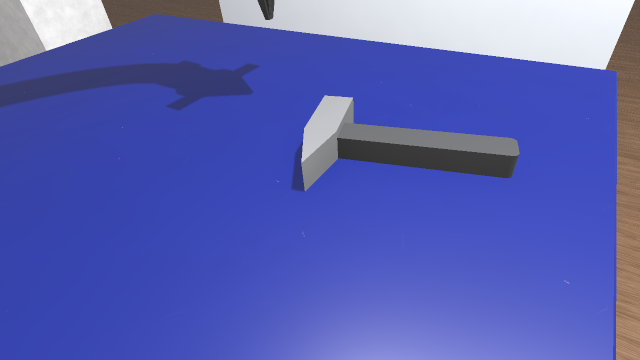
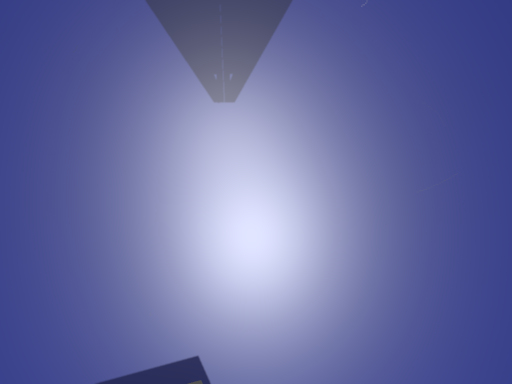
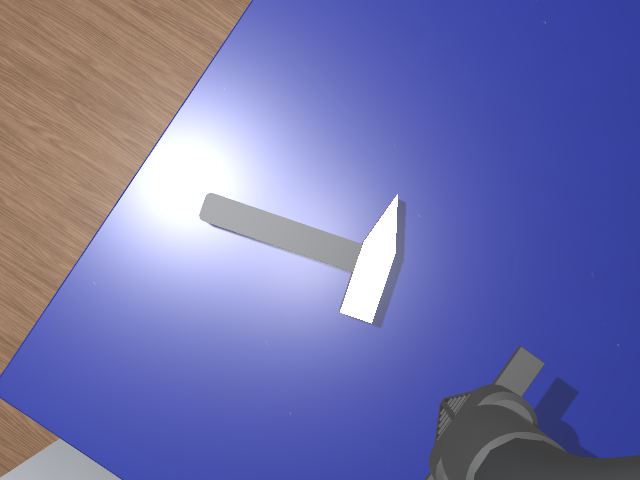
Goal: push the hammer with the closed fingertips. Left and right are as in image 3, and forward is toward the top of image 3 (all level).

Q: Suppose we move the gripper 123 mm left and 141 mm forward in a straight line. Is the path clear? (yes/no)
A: yes
